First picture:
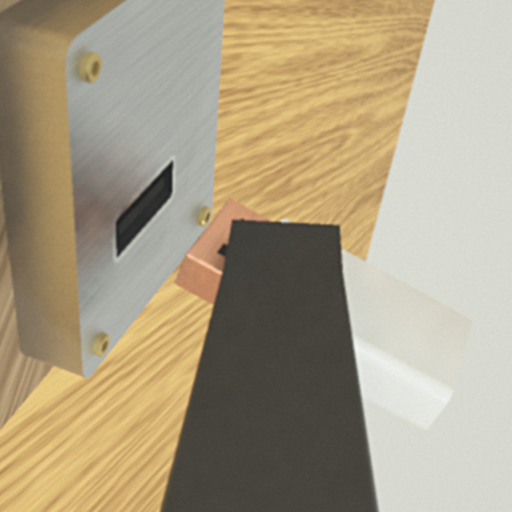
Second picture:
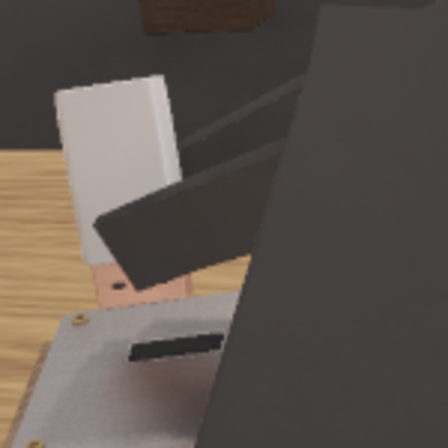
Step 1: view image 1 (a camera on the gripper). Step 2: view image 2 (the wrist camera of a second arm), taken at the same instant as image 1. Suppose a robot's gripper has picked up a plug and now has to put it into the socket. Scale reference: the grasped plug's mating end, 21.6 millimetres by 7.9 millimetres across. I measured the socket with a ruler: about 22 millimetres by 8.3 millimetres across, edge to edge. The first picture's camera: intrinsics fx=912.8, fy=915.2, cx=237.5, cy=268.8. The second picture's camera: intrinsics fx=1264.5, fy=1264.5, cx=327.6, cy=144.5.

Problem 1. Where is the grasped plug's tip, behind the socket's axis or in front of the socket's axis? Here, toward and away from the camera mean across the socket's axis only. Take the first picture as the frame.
behind
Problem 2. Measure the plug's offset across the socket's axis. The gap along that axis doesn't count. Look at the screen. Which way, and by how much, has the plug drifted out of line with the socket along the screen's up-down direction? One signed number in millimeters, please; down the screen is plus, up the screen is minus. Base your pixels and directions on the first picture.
+2 mm
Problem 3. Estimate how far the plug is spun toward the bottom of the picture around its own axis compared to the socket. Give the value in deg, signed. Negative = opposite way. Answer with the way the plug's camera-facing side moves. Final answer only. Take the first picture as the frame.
-4
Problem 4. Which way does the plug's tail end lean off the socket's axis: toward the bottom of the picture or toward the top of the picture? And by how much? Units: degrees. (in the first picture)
down, 11°
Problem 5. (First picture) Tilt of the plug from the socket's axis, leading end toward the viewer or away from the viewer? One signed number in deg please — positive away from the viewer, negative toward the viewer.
-10
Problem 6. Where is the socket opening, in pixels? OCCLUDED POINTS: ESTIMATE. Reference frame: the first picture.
x=145, y=207
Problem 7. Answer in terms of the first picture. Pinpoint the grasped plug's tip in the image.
x=202, y=239
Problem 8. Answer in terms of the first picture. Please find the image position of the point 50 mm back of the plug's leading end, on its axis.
x=440, y=368
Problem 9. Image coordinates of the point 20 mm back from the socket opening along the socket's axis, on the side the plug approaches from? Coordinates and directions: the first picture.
x=248, y=239
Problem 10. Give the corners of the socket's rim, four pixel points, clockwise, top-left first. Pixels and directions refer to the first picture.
x=173, y=158, x=172, y=195, x=116, y=259, x=115, y=220
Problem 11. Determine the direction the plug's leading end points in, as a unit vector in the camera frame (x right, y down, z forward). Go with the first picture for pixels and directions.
[-0.88, -0.48, 0.08]
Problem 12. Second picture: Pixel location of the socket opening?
x=176, y=346
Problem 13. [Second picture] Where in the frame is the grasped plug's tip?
x=146, y=300
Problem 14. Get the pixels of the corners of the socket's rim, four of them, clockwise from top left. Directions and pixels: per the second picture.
x=132, y=343, x=224, y=332, x=221, y=350, x=127, y=362
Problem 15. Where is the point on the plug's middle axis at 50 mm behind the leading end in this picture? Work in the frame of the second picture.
x=110, y=91
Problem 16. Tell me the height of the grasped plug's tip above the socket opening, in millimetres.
9 mm
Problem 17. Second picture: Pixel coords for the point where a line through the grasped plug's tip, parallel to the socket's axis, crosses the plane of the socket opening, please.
x=153, y=332
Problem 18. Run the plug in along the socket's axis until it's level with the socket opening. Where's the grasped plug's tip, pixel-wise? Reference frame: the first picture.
x=161, y=226
